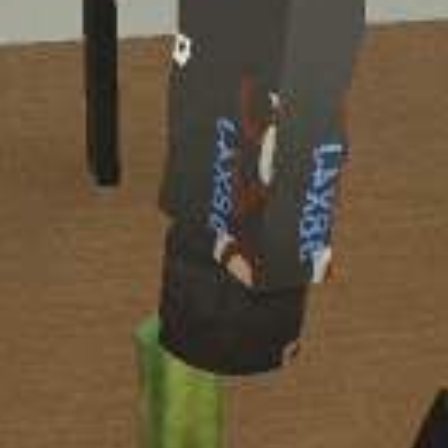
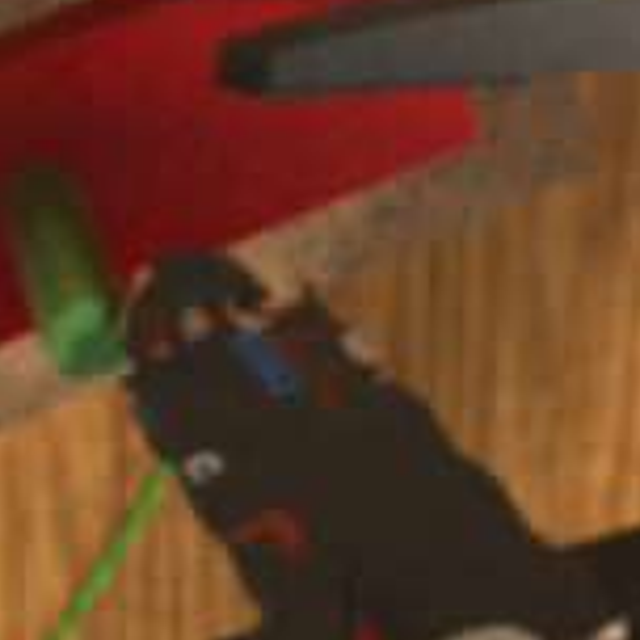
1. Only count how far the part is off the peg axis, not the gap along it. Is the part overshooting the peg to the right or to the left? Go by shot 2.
right
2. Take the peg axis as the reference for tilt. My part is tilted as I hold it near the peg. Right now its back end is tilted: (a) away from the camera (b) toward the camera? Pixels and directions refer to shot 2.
b
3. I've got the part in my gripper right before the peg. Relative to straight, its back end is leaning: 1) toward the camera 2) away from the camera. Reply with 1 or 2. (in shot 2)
1
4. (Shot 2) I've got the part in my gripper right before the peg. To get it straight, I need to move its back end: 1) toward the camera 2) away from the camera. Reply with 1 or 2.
2
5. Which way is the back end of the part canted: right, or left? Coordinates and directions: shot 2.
It's canted right.
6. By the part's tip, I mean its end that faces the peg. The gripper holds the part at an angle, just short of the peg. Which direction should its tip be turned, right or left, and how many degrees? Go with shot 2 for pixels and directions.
Right, 7 degrees
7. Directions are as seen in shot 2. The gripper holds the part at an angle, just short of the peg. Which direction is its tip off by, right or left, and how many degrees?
Left, 7 degrees
